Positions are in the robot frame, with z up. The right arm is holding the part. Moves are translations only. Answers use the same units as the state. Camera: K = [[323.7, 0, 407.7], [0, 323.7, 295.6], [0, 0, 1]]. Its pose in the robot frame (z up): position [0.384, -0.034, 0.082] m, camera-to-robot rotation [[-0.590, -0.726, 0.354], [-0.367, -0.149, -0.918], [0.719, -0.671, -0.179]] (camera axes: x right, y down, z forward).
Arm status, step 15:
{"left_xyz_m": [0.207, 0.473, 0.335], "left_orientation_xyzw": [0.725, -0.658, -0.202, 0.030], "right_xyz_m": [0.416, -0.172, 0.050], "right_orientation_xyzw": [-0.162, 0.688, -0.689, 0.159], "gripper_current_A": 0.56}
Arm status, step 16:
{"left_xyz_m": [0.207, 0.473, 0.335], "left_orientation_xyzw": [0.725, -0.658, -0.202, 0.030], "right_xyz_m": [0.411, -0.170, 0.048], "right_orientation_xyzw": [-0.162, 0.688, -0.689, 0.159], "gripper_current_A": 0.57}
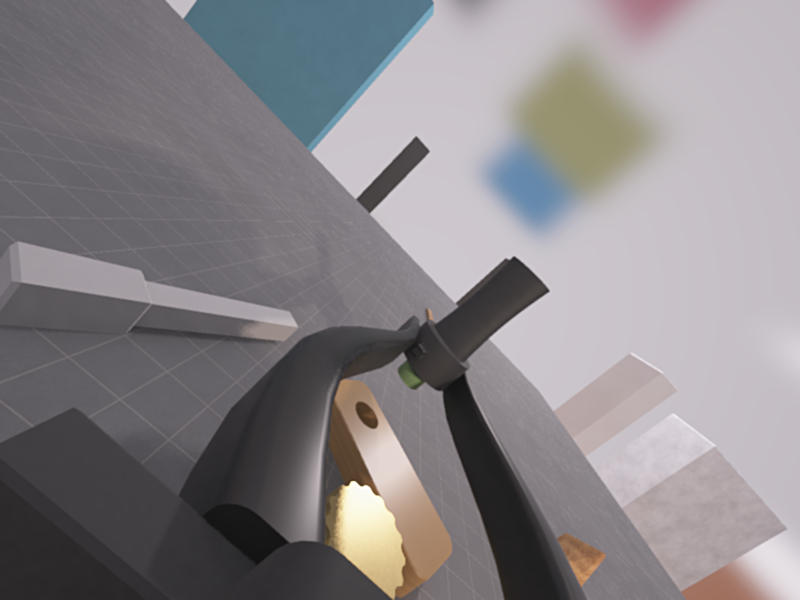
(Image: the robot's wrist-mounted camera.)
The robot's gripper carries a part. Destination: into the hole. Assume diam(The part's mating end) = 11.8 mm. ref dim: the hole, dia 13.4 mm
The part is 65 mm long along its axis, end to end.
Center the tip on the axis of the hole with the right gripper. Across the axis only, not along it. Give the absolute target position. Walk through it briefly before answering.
Now at [0.411, -0.170, 0.048]
Move by [-0.001, 0.002, 0.000]
x: 0.411 - 0.001 = 0.410
y: -0.170 + 0.002 = -0.168
z: 0.048 + 0.000 = 0.048
Answer: [0.410, -0.168, 0.048]
